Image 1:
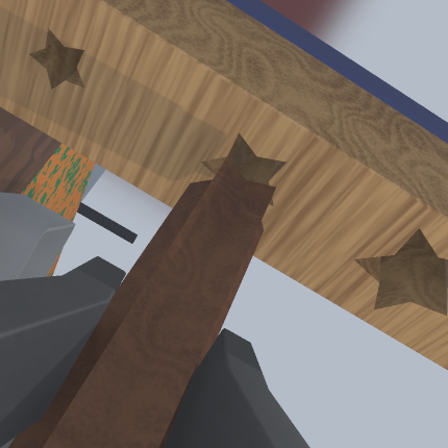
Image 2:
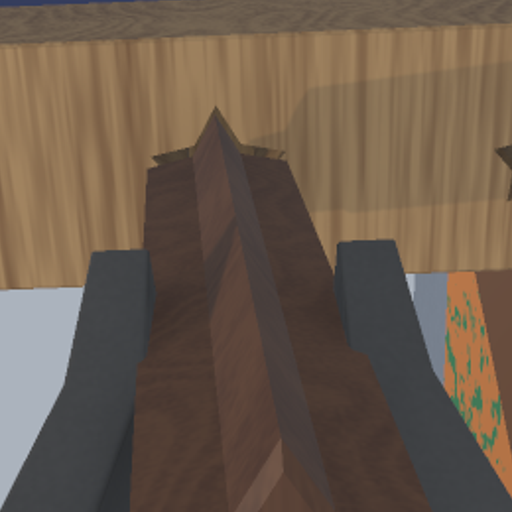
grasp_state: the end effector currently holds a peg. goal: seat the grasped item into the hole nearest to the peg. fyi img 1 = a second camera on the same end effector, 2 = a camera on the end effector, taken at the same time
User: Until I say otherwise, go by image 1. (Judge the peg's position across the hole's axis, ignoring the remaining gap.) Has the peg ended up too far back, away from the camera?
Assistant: Yes
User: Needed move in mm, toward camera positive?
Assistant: 1.1 mm
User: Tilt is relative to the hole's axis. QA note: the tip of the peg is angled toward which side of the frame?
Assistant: Right
